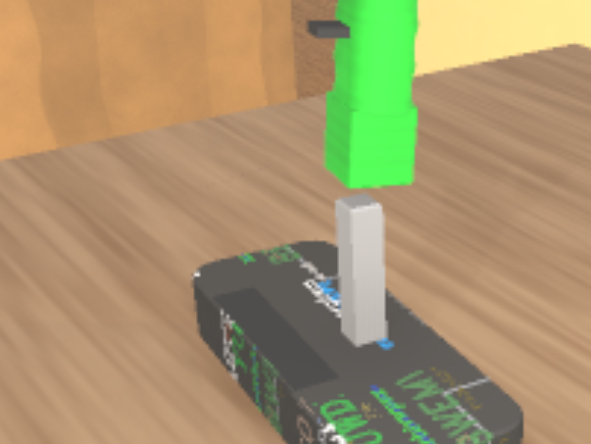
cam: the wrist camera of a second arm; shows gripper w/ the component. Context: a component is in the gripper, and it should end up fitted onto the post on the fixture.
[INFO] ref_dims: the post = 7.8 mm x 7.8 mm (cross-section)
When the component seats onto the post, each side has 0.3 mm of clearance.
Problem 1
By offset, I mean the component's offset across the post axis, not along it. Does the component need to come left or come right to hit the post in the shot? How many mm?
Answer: Left, 2.3 mm
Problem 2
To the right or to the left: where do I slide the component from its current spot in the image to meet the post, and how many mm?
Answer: To the left, 2.3 mm
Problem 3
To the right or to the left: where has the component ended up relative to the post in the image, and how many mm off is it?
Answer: To the right, 2.3 mm
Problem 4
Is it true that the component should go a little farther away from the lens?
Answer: No
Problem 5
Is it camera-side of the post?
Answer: No.
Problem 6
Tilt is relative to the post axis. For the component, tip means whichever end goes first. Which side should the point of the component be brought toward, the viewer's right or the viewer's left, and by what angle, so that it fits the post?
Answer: The viewer's right, 5°
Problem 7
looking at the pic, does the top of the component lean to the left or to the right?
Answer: right
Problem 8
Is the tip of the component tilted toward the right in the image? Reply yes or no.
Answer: no
